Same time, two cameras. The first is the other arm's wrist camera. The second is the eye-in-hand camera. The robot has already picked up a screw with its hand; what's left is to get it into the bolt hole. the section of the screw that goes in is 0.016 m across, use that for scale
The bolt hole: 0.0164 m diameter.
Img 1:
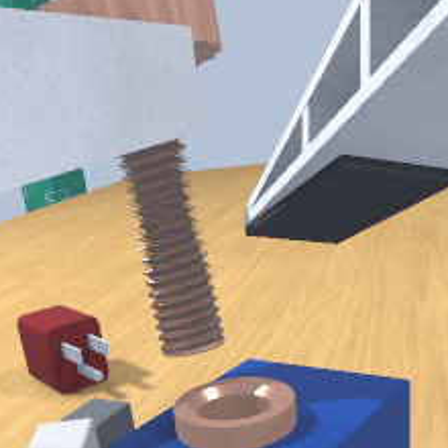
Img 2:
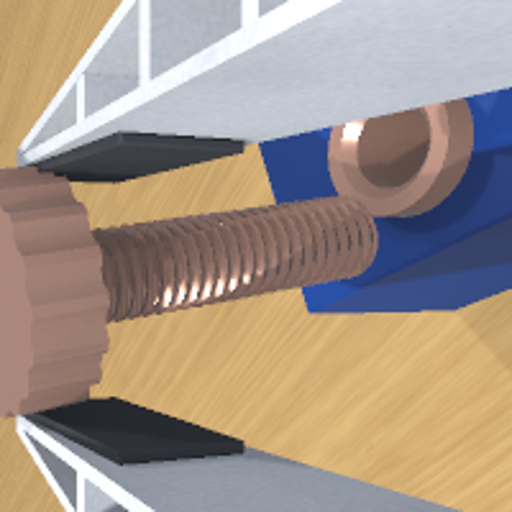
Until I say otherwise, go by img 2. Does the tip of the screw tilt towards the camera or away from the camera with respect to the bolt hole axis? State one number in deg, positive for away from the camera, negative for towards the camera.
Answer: 2
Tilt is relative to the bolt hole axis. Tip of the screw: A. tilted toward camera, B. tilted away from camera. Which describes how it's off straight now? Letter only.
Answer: B
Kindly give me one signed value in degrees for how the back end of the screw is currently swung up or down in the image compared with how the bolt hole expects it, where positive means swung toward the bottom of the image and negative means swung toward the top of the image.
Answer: +8°
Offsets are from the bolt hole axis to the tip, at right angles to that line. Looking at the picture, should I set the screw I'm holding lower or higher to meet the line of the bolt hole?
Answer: higher
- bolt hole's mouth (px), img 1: (233, 400)
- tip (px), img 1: (194, 348)
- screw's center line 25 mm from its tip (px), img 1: (170, 241)
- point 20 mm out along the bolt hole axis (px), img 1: (222, 312)
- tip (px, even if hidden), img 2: (344, 236)
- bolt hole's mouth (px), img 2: (382, 144)
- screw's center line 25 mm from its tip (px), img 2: (234, 254)
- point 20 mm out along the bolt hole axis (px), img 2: (296, 138)
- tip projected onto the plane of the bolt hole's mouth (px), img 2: (377, 237)
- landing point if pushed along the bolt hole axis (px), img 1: (198, 378)
